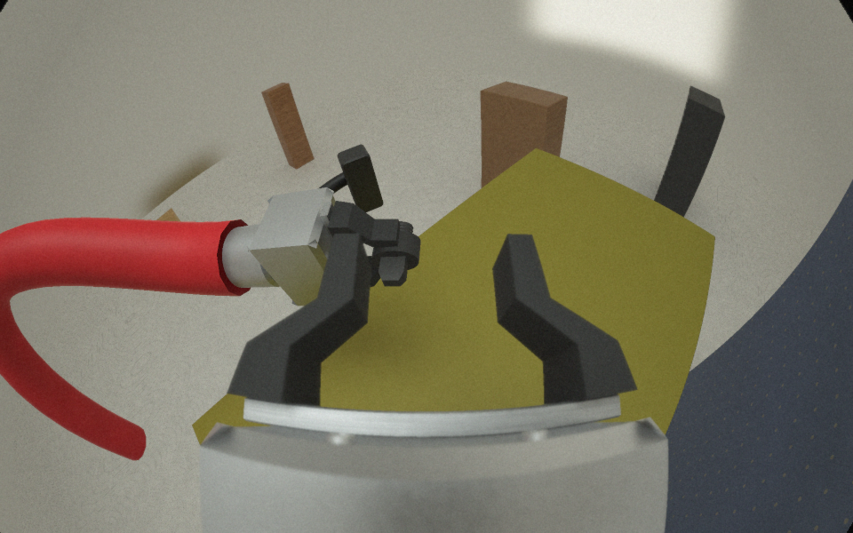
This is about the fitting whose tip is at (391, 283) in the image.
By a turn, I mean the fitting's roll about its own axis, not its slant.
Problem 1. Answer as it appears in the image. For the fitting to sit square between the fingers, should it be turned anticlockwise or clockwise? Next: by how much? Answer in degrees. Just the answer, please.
0.0°
